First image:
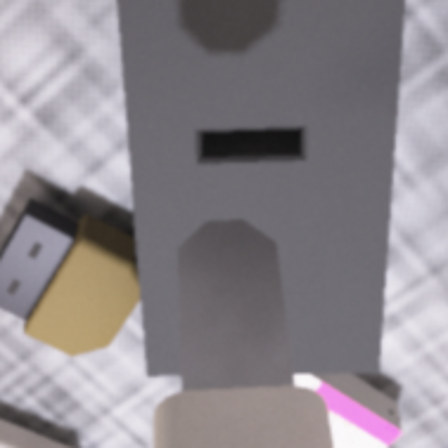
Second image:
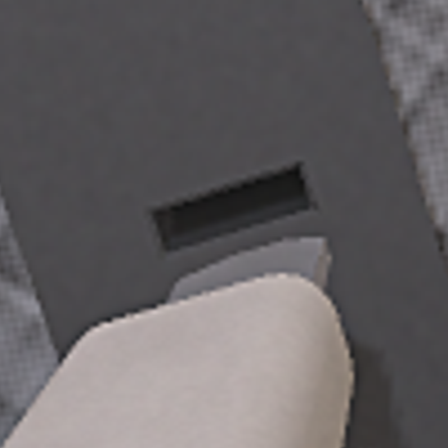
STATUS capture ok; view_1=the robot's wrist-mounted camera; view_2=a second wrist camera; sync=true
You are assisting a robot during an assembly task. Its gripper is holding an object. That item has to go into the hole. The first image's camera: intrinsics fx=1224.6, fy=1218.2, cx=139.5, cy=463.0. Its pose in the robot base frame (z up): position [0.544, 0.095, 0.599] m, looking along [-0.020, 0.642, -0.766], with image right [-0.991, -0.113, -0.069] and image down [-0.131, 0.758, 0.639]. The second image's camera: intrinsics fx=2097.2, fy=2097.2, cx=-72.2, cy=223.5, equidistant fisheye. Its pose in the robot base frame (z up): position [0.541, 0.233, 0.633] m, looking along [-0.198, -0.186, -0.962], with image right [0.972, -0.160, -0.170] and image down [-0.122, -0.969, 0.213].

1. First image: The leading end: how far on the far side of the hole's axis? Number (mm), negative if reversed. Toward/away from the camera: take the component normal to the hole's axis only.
0

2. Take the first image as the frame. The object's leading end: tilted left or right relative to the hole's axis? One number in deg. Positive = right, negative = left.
-3.3

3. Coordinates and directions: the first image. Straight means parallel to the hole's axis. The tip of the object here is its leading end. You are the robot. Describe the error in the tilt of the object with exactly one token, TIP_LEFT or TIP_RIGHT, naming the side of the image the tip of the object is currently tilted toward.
TIP_LEFT

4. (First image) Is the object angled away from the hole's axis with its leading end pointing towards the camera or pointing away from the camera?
towards
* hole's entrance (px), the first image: (251,145)
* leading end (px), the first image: (224,223)
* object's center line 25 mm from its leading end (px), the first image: (232,317)
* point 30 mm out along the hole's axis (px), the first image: (251,230)
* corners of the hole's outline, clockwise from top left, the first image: (199,133), (302,129), (302,156), (200,160)
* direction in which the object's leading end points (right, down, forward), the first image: [0.01, -0.67, 0.74]
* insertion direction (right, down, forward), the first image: [0.07, -0.64, 0.77]
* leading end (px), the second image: (261,252)
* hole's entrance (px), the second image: (232,211)
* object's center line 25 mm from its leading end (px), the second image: (238,308)
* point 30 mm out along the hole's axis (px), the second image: (223,275)
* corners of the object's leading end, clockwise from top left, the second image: (233,255), (286,239), (289,250), (237,265)
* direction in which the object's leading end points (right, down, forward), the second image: [0.24, -0.18, 0.95]
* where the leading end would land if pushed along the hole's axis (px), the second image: (265,198)
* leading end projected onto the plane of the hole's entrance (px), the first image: (227,147)
